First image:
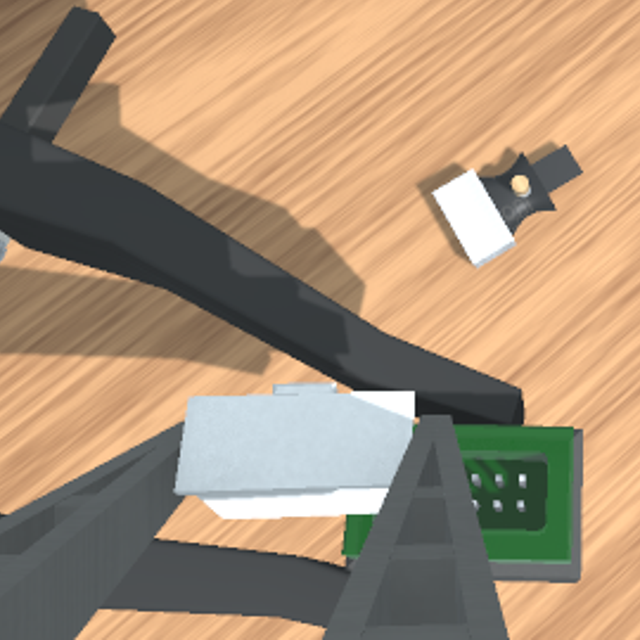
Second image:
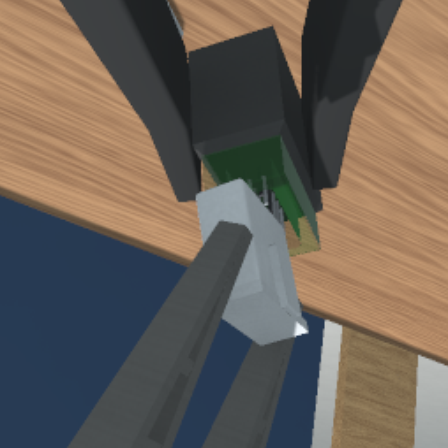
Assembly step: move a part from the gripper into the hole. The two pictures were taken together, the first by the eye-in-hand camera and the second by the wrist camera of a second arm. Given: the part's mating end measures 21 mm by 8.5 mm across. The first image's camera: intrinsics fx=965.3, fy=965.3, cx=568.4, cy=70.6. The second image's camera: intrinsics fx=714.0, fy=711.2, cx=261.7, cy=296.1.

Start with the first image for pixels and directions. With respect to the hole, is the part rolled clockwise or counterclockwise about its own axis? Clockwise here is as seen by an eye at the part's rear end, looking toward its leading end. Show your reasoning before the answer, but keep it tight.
Across its leading end, its midline runs from (224, 480) to (406, 474)
Matched to the hole, that would run from (225, 473) to (406, 480)
So it's rolled about 4° counterclockwise
Answer: counterclockwise

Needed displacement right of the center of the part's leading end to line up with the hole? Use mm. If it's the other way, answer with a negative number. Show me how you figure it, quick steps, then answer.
Leading end at (316, 477), hole at (461, 488)
Gap along the axis ≈ 7.9 mm
Pushed straight in, it lands at (329, 484)
Its miss has a component of 131.4 px left
Scale that way ≈ 8.0 px/mm
Offset = 131.4 / 8.0 = 16.4 mm
Answer: 16.4

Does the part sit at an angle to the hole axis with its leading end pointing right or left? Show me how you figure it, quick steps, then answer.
Leading end at (316, 477)
20 mm back along its center line: (299, 441)
If it were straight, that would be at (274, 452)
The difference has a component of 23.2 px right
At about 9.99 px/mm, that's 23.2 / 9.99 = 2.3 mm
Its rear end leans asin(2.3 / 20) = 7° that way, so its leading end points left
Answer: left

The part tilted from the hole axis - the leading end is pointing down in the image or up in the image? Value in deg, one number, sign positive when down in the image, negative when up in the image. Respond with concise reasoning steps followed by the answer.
Leading end at (316, 477)
20 mm back along its center line: (299, 441)
If it were straight, that would be at (274, 452)
The difference has a component of 11.9 px up in the image
At about 10.67 px/mm, that's 11.9 / 10.67 = 1.1 mm
Its rear end leans asin(1.1 / 20) = 3° that way, so its leading end points down in the image
Answer: 3

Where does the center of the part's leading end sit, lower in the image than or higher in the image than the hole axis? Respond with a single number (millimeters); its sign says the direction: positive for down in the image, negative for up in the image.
-0.4

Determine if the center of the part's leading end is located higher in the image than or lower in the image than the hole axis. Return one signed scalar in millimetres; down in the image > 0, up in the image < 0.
-0.4

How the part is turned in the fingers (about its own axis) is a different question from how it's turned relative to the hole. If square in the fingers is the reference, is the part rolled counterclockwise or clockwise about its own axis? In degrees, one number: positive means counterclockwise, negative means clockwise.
2

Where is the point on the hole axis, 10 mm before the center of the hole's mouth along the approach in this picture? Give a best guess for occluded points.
(454, 478)

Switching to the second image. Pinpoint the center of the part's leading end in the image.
(242, 212)

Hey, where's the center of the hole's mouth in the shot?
(266, 224)

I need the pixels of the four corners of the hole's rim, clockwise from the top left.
(226, 200), (272, 188), (302, 246), (261, 256)

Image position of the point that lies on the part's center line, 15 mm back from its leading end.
(256, 289)

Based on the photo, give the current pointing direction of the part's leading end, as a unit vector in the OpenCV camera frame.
[-0.17, -0.90, 0.39]

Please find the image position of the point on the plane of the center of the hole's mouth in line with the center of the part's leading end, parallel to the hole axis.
(239, 176)

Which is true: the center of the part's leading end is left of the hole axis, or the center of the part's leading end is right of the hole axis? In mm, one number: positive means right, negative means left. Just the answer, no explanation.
-4.3

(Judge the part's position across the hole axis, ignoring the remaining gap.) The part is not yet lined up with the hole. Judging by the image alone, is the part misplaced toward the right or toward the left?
Toward the left
